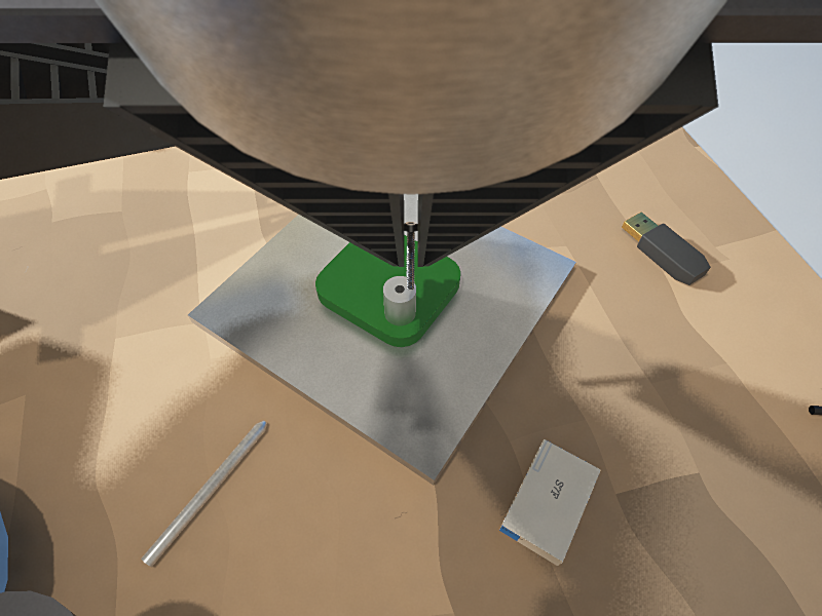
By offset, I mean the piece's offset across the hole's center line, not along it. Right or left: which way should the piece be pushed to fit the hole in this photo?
It should be pushed to the left.
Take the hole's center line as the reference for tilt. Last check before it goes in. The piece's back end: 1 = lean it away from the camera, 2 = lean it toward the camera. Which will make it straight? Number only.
2
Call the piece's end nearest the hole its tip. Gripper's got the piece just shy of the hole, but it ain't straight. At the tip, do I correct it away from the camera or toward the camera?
Away
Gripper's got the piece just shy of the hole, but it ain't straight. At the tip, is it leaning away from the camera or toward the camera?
Toward
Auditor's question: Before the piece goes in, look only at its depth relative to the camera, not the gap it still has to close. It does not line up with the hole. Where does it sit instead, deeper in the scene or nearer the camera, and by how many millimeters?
Nearer the camera, 6.9 mm
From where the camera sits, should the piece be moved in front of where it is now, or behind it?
behind
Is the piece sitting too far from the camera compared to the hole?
No
